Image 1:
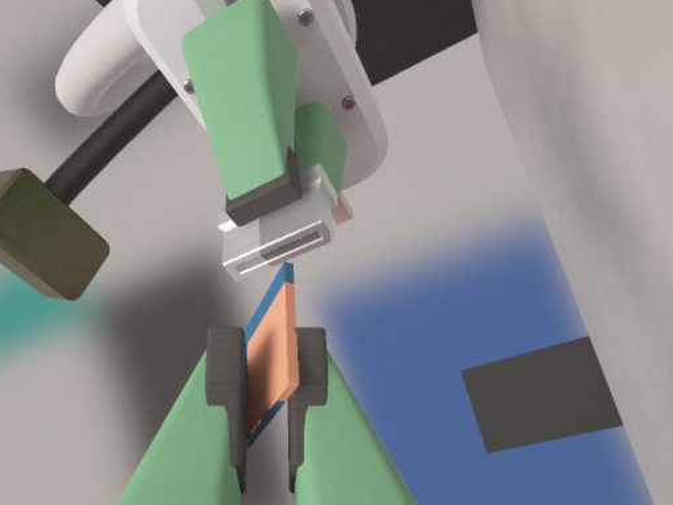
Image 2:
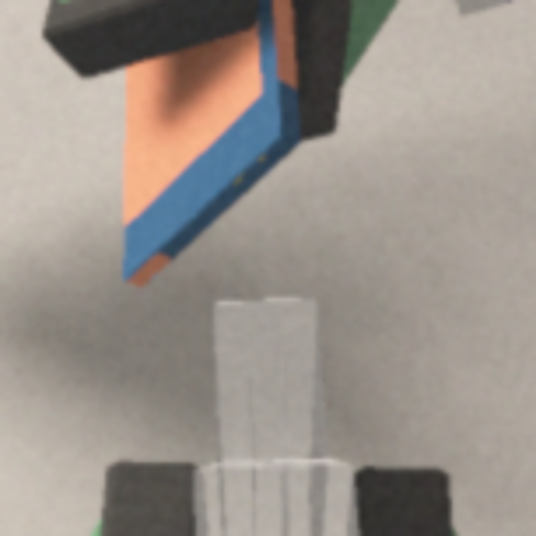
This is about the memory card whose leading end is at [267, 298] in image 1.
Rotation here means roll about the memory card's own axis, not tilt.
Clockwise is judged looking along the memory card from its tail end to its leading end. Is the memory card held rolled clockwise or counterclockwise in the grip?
Clockwise
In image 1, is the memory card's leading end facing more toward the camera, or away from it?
Away
